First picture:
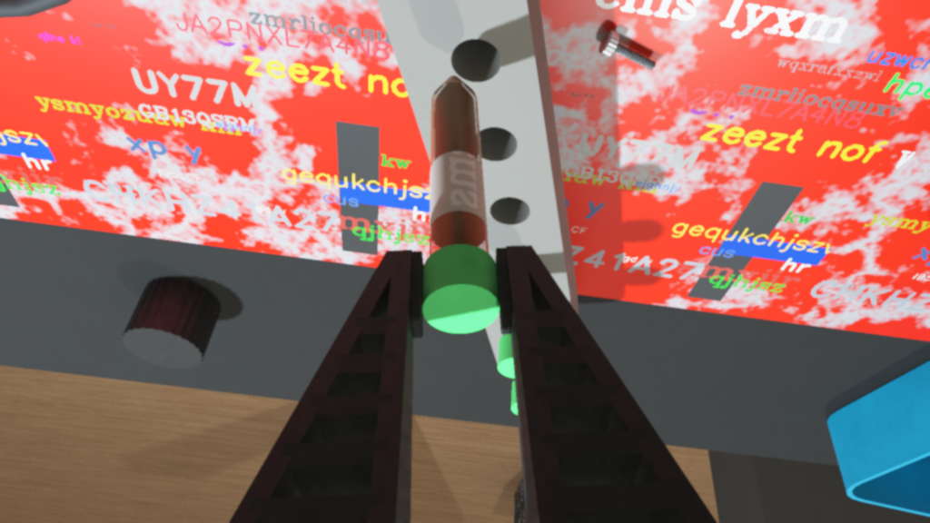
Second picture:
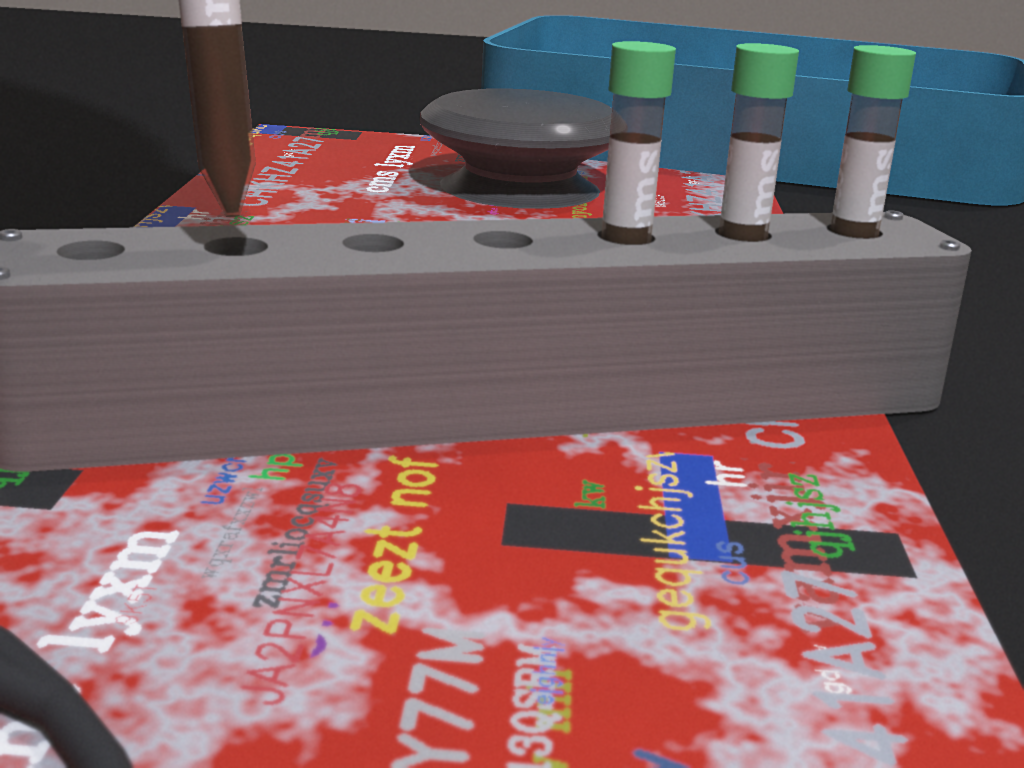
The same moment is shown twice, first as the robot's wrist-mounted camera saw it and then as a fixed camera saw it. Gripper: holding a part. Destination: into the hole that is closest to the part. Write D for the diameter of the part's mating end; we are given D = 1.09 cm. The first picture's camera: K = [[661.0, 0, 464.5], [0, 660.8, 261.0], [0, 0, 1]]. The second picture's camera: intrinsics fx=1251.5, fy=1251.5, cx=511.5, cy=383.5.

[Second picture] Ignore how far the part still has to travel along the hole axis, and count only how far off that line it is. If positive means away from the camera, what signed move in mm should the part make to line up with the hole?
+5.0 mm

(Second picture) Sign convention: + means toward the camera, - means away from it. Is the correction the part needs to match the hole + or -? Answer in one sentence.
The correction is -.

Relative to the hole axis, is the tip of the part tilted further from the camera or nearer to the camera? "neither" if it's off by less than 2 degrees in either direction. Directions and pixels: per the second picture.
nearer

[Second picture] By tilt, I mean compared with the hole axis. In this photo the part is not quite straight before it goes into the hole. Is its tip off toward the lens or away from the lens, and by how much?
Toward the lens, 7°

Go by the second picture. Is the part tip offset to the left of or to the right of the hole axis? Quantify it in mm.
0.4 mm left

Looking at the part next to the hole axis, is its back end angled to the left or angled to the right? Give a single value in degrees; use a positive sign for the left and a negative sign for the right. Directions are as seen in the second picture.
+4

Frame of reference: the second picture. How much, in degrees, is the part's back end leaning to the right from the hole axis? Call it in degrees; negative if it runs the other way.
-4
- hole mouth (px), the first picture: (476, 61)
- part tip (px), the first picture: (453, 80)
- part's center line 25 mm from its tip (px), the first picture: (455, 140)
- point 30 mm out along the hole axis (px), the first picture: (466, 140)
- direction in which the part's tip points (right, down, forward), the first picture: [-0.03, -0.72, 0.69]
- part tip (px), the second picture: (232, 216)
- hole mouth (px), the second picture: (236, 246)
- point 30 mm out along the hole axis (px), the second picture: (230, 97)
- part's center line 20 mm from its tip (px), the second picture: (221, 112)
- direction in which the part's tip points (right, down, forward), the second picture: [0.04, 0.95, 0.30]
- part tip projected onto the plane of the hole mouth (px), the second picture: (234, 254)
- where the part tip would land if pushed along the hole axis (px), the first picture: (456, 61)
